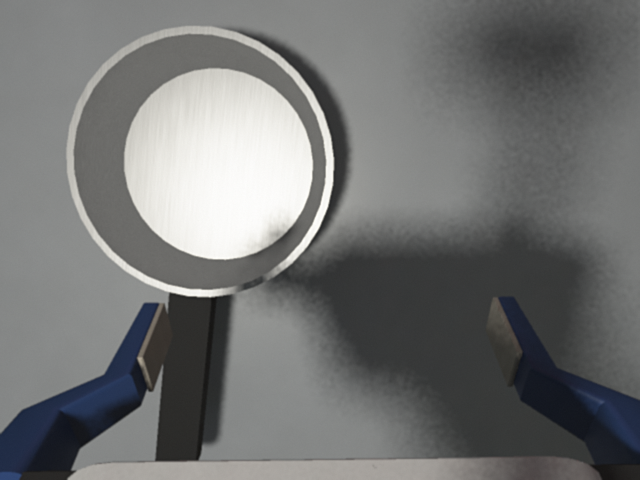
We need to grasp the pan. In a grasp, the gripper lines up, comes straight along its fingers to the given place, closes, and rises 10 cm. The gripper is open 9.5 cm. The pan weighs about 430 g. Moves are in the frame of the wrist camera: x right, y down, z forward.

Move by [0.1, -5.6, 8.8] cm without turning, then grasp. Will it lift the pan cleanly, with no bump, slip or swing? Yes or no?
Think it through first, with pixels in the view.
Open fingertips: [227, 171] and [427, 167]
Their height above the table: 5.0 cm
Way in: clear.
Between the pads: nothing. They close 0.3 cm short of it.
Answer: No

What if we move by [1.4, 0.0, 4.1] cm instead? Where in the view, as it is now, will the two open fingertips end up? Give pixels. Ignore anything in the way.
[239, 301] and [489, 297]

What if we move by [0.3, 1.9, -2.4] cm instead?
[151, 410] and [535, 405]

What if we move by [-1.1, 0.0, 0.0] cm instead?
[132, 319] and [451, 313]

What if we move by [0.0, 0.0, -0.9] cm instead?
[158, 324] and [500, 319]

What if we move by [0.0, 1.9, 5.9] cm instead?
[212, 341] and [440, 337]

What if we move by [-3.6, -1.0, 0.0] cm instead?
[47, 286] and [365, 281]

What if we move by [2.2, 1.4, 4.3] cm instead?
[259, 338] and [506, 334]
